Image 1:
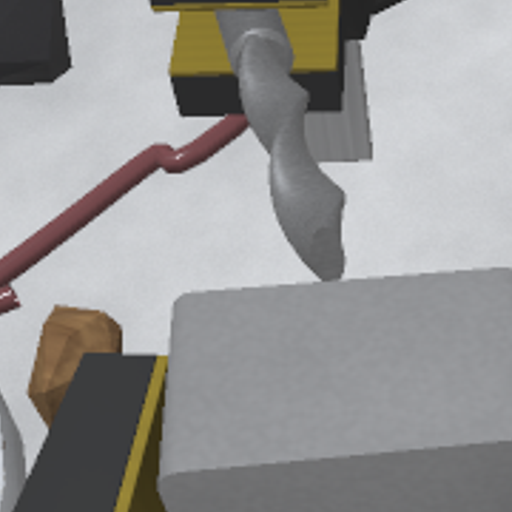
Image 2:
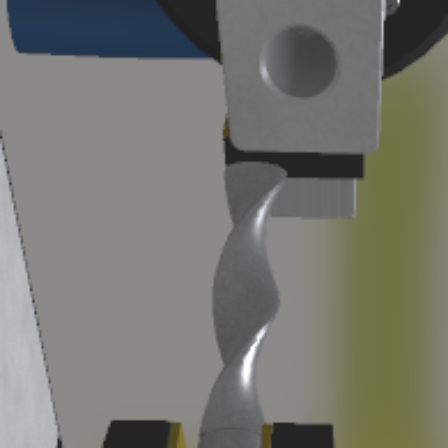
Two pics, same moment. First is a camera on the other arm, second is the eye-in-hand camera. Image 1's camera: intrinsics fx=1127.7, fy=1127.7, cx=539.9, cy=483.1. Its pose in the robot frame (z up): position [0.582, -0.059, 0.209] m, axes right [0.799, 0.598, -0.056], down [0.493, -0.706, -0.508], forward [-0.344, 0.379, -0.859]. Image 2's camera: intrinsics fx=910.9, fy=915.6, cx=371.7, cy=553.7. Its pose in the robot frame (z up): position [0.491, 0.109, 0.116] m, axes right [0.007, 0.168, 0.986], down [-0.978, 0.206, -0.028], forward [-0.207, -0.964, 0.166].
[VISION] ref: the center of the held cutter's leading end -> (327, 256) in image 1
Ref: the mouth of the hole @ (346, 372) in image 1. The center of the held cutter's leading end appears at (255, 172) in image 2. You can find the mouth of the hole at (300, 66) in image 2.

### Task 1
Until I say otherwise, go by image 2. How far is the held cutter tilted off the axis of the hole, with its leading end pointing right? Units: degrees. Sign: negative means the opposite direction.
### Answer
-1

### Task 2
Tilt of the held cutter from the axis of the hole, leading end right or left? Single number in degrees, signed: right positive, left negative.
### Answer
-1

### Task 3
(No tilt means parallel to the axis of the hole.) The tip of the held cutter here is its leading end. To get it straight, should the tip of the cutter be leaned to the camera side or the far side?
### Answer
Lean it 11° to the far side.

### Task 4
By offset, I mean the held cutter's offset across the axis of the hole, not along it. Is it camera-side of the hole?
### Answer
No.

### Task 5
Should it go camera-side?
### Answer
Yes.

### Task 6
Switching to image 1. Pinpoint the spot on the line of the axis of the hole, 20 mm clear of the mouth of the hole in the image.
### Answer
(339, 226)

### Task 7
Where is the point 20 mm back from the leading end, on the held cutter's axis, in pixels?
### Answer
(290, 145)

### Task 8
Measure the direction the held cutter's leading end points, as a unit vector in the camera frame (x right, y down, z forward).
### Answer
[0.32, 0.75, -0.58]

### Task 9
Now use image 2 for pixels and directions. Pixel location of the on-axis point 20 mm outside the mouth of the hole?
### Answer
(293, 155)

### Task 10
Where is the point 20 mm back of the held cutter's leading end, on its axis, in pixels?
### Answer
(245, 305)

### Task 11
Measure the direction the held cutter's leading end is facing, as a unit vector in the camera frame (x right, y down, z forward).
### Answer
[0.01, -0.92, 0.38]

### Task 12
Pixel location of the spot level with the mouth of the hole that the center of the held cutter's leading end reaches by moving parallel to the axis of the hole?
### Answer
(266, 77)

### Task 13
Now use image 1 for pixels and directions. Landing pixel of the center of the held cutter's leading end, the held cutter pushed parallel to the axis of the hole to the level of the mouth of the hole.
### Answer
(334, 409)

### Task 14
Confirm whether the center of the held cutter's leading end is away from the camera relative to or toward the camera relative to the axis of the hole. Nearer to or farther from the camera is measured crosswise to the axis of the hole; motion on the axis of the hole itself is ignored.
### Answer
Away
